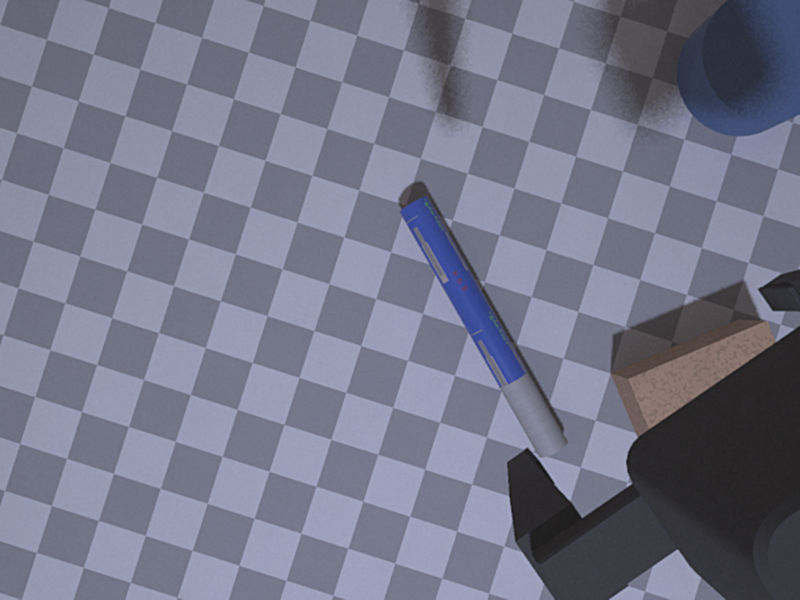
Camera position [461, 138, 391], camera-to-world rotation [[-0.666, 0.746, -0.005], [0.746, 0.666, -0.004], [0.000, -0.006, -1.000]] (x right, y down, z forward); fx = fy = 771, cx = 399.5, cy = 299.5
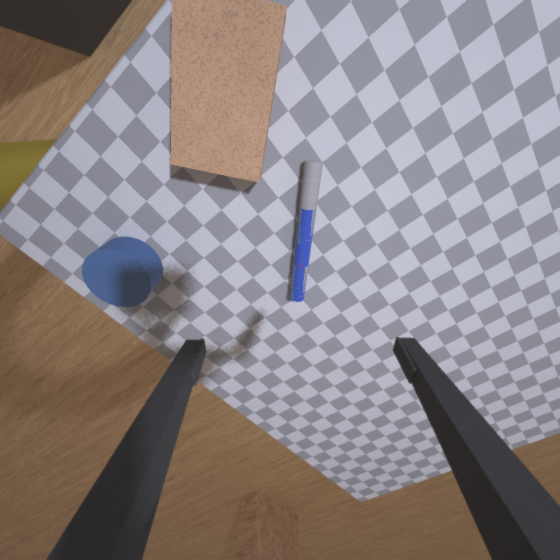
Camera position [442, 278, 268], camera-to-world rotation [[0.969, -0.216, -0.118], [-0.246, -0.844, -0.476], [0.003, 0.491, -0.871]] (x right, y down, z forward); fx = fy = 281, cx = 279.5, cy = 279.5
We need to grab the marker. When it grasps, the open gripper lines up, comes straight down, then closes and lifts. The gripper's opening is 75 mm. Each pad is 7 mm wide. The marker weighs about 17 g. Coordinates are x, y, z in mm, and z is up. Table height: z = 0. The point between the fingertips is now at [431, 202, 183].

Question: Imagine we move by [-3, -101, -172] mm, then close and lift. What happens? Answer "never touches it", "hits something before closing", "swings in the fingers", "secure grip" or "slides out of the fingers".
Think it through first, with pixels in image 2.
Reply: Open fingertips: [272, 304] and [340, 304]
Their height above the table: 11 mm
Way in: clear.
Between the pads: nothing. They close 3 mm to the side of it.
Answer: never touches it

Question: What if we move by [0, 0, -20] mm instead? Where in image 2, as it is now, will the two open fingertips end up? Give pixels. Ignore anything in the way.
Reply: [215, 315] and [378, 313]

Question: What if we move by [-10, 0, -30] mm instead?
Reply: [200, 306] and [351, 305]

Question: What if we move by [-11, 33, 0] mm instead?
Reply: [142, 281] and [357, 279]

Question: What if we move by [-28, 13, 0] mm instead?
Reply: [127, 334] and [320, 332]

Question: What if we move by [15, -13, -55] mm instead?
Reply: [260, 291] and [388, 290]

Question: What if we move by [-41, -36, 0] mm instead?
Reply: [152, 417] and [309, 415]

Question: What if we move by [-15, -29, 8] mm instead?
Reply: [193, 413] and [367, 412]

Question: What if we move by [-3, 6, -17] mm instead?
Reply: [203, 310] and [373, 309]
